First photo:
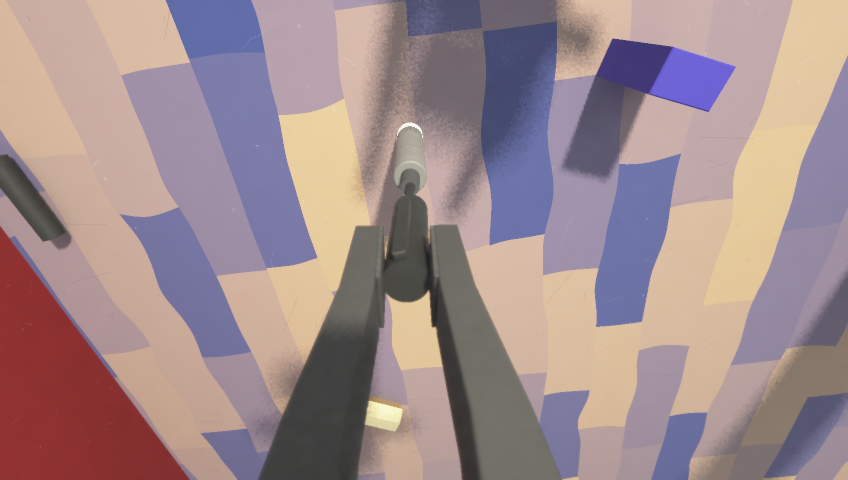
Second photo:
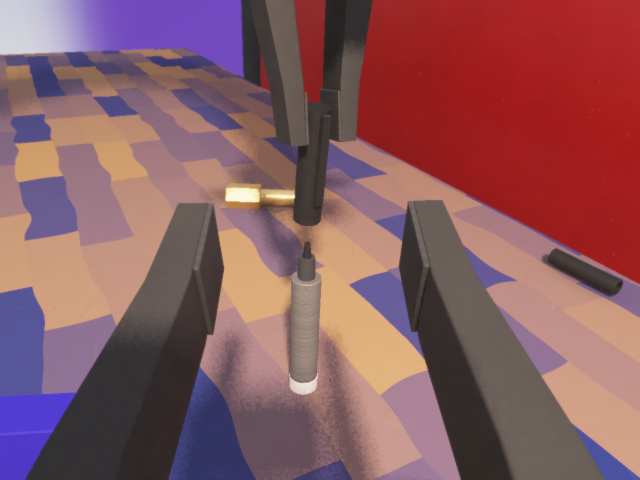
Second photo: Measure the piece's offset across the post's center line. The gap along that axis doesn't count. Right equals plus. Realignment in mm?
0.7 mm

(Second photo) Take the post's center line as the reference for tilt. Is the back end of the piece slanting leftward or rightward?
It slants rightward.

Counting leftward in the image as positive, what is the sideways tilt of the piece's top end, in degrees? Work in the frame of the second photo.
-3°

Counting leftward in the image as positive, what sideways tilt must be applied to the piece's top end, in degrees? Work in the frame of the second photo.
3°

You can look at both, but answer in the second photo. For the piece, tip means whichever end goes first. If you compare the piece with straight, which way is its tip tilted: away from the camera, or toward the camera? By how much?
Away from the camera, 3 degrees

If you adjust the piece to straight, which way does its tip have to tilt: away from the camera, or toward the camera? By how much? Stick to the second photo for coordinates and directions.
Toward the camera, 3 degrees

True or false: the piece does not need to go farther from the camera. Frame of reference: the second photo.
True
